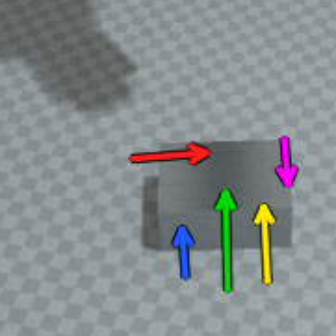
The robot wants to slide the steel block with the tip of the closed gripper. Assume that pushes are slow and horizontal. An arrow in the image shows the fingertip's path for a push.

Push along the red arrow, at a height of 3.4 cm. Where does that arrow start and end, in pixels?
From (132, 158) to (206, 152)

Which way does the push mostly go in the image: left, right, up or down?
right

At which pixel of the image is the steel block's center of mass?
(225, 195)

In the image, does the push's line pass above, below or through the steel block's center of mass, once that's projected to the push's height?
Above it

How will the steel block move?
It slides, and turns clockwise by about 25° (seen from above).
